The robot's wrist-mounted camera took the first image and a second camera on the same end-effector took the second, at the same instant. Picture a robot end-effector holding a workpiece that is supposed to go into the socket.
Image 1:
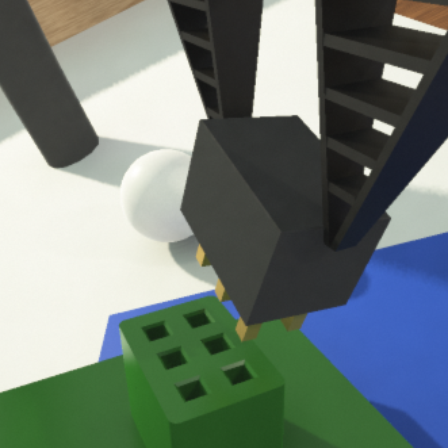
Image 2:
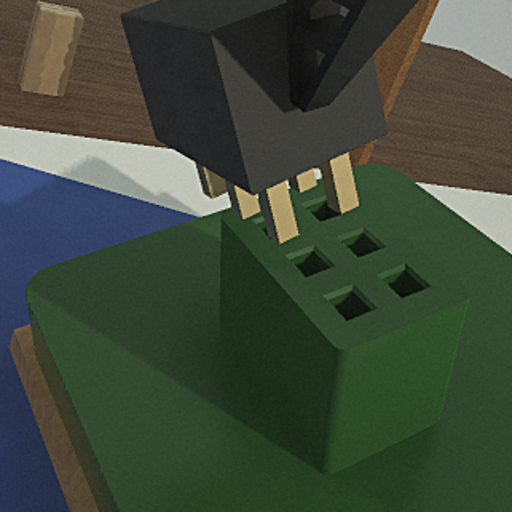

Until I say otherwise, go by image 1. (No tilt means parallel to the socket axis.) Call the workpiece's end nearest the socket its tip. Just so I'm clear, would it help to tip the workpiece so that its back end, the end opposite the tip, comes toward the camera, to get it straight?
No
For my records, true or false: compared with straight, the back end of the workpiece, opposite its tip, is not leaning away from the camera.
True
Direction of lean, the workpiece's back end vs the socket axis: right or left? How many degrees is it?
13° right
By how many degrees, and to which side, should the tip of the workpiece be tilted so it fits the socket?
13° to the right
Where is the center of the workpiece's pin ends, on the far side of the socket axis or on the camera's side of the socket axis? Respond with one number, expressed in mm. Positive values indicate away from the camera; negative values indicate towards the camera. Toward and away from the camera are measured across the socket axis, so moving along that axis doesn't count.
3.1
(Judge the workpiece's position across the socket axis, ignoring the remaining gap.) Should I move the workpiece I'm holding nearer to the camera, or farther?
I should move it nearer.
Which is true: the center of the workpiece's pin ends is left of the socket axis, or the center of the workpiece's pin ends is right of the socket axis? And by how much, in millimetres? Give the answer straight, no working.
12.9 mm right
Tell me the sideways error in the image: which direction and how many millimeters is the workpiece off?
Right, 12.9 mm
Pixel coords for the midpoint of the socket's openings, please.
(196,350)
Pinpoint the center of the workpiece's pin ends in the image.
(246,291)
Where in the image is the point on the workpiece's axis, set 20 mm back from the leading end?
(267,229)
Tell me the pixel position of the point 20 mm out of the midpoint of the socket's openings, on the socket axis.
(191,284)
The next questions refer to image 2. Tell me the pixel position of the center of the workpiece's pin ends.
(275,199)
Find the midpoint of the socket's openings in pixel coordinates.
(335,251)
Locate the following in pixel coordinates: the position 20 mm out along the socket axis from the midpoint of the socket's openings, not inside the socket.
(346,165)
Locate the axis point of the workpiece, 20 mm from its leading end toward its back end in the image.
(249,95)
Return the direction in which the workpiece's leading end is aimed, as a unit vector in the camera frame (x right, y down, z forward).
[0.27, 0.92, 0.29]
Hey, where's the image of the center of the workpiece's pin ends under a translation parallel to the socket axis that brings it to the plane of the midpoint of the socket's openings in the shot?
(271,264)
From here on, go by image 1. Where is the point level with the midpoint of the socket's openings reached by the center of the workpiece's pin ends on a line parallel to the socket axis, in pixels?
(246,340)
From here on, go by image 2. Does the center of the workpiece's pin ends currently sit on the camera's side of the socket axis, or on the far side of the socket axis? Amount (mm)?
6.2 mm to the camera's side
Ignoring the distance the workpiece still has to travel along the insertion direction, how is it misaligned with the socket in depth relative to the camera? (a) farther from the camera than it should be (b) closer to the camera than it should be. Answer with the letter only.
b
